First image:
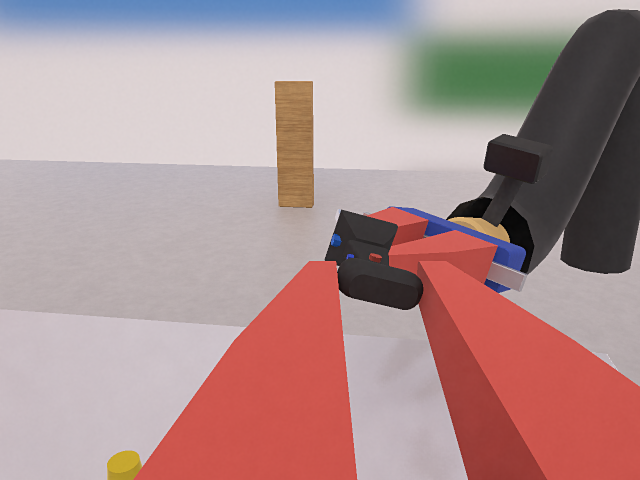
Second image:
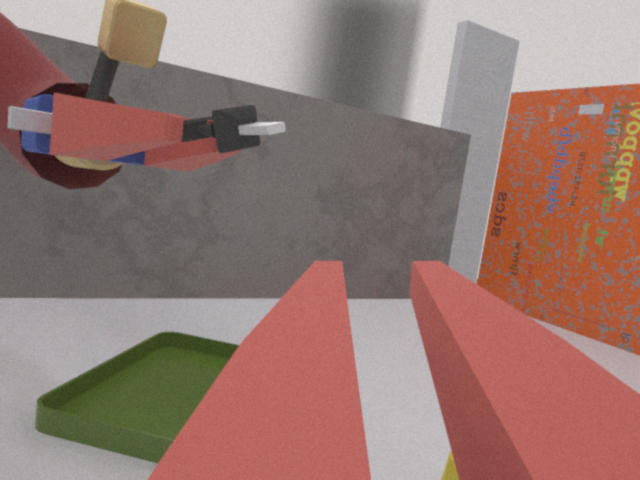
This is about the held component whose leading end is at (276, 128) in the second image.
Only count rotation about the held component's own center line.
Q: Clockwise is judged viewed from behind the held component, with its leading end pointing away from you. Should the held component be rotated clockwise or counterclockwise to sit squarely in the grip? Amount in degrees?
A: Counterclockwise, 17°

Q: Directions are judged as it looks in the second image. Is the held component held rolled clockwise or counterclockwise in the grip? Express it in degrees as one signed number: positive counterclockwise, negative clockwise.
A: 17

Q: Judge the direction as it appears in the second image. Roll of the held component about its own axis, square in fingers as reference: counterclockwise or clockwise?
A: Counterclockwise
